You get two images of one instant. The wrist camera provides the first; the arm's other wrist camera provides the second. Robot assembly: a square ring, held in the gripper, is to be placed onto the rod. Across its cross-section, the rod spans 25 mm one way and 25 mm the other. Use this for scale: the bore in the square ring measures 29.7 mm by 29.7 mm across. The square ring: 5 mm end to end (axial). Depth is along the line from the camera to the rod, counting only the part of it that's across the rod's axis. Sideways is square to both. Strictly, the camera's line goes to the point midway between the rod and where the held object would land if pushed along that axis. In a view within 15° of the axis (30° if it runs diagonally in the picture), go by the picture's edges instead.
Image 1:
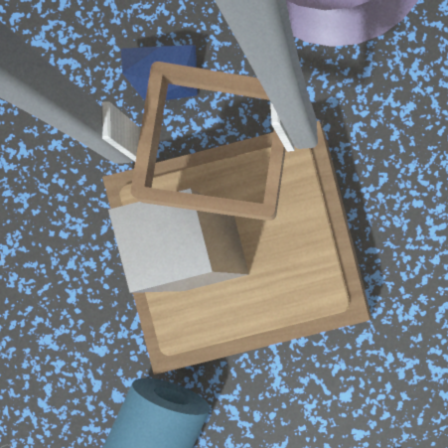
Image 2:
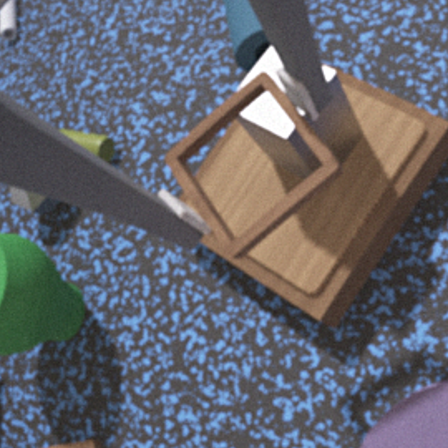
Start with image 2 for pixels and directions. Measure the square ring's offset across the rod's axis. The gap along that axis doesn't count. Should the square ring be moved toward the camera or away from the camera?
away from the camera
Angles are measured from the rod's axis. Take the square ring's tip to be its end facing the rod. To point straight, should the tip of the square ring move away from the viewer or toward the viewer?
toward
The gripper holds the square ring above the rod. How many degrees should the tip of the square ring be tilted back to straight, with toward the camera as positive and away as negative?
+6°
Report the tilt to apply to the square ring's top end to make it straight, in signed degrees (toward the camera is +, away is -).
-6°
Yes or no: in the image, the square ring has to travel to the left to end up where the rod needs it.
No
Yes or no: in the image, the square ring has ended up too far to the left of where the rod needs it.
Yes
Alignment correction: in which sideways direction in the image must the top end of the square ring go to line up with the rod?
Right
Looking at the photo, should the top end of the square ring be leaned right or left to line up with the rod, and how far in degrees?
Right, 6°
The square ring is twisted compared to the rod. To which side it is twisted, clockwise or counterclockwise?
Clockwise
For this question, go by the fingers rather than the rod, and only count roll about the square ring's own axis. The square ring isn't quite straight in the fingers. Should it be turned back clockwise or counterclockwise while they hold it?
It should be turned back counterclockwise, 11 degrees.
